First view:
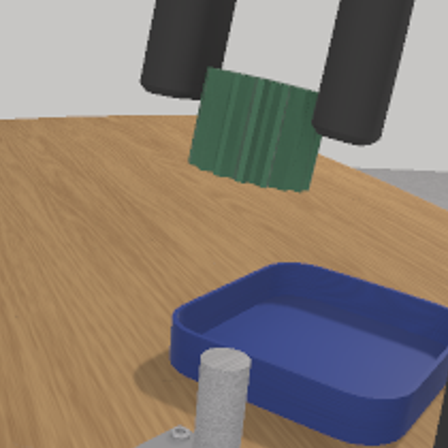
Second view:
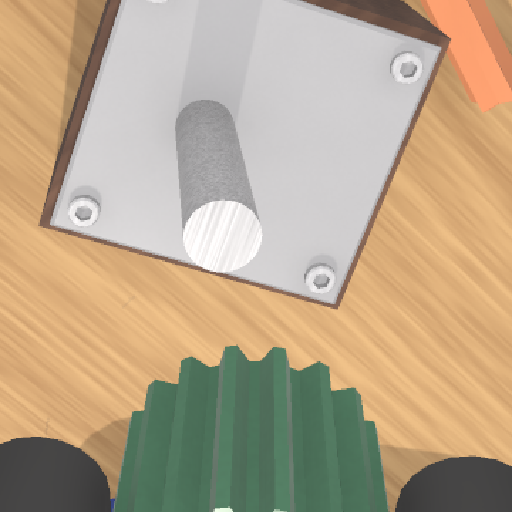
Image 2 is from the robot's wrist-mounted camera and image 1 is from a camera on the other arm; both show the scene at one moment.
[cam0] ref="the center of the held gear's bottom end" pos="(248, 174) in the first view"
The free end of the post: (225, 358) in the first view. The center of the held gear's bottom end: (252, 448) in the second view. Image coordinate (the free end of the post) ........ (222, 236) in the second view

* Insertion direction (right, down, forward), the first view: [-0.04, 0.87, 0.49]
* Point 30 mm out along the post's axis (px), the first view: (237, 232)

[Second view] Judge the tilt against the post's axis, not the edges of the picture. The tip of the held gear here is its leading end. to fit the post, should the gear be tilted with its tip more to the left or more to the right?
left

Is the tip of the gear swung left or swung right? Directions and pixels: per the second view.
It's swung right.
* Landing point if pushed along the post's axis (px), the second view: (222, 261)
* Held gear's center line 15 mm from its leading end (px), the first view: (264, 105)

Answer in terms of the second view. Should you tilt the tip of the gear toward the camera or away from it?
away

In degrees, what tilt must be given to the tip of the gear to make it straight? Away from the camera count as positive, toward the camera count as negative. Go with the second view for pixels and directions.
+4.4°
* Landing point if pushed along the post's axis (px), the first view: (231, 352)

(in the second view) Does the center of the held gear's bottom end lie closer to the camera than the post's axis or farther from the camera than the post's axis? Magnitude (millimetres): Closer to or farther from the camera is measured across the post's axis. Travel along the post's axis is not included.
3.9 mm farther

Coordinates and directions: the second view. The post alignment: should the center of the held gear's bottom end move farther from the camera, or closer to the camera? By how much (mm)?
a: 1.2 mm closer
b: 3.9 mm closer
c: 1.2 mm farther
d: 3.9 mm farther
b

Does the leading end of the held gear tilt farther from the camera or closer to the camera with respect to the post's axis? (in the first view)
Closer
